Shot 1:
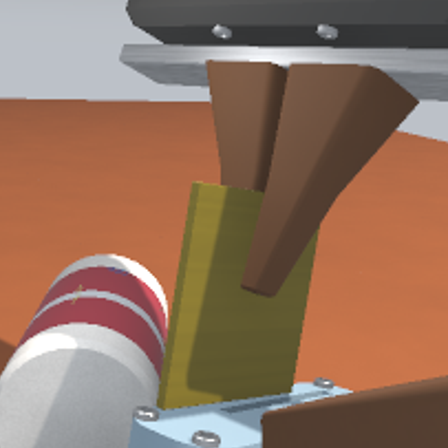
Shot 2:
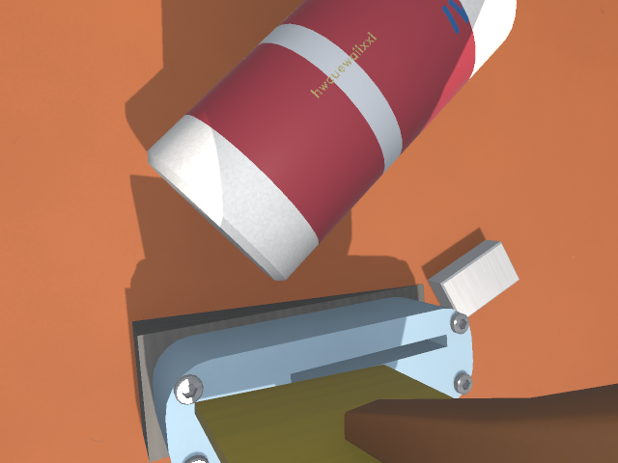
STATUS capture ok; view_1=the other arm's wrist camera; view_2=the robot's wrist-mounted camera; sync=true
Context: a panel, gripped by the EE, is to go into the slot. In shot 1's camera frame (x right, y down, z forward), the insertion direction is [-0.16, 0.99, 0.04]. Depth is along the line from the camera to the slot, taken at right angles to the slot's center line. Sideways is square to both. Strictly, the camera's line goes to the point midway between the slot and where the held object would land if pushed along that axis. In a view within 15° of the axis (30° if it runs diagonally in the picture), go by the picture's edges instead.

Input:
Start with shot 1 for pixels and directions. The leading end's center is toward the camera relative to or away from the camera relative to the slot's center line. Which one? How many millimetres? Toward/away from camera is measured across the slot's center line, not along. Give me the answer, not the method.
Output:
Toward, 21.7 mm

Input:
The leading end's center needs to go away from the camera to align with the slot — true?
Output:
Yes

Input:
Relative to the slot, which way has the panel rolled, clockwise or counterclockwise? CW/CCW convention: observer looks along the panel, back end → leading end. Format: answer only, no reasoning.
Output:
Clockwise

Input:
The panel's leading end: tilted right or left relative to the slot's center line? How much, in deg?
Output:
0°

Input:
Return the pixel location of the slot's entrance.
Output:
[280, 400]

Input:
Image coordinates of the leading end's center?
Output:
[229, 399]

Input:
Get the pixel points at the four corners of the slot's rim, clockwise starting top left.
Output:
[218, 408], [322, 390], [333, 393], [230, 413]

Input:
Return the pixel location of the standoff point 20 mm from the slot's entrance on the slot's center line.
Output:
[292, 332]

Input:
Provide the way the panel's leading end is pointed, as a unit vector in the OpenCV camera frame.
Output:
[-0.16, 0.99, 0.04]

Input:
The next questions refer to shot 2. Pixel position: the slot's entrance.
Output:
[376, 358]

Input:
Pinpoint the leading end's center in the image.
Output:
[298, 386]

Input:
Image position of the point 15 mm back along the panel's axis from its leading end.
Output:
[327, 408]

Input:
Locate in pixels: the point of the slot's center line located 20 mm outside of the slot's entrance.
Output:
[424, 381]

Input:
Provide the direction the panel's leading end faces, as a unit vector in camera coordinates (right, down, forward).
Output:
[-0.44, -0.01, 0.90]

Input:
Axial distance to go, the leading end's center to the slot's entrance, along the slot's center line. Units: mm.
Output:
3.2 mm

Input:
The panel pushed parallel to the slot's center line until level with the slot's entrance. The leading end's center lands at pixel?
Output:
[293, 382]

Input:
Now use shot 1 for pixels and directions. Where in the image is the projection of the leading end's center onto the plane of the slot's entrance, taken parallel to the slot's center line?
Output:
[227, 411]

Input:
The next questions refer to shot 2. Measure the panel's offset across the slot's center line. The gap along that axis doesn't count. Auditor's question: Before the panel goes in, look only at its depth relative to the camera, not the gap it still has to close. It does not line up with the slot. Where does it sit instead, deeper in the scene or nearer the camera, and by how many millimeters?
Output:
Nearer the camera, 19.9 mm

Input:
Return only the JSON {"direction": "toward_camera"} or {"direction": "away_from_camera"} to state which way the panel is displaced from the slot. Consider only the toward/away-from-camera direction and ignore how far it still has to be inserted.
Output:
{"direction": "toward_camera"}
